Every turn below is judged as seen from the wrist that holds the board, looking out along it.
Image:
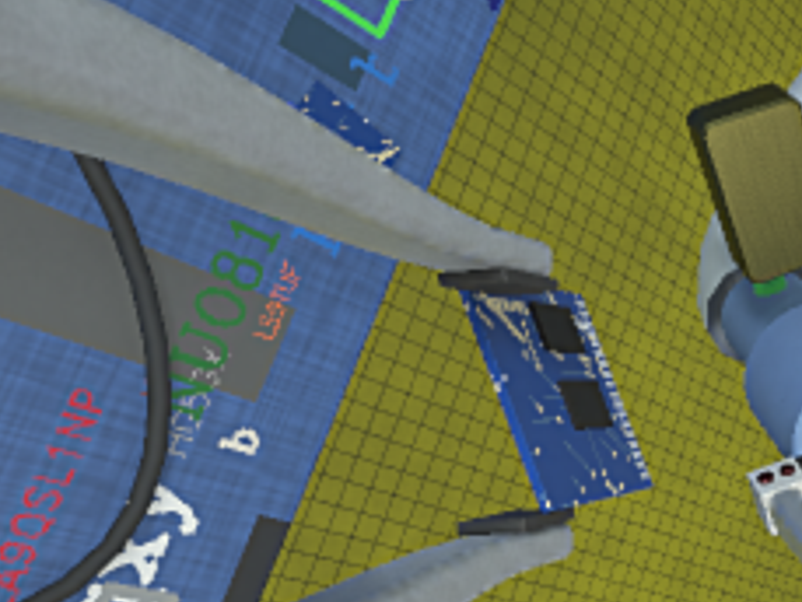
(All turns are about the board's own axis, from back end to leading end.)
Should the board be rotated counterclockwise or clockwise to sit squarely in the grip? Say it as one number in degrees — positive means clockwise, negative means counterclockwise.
17
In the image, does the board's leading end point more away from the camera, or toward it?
away
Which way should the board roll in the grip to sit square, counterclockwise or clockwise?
clockwise
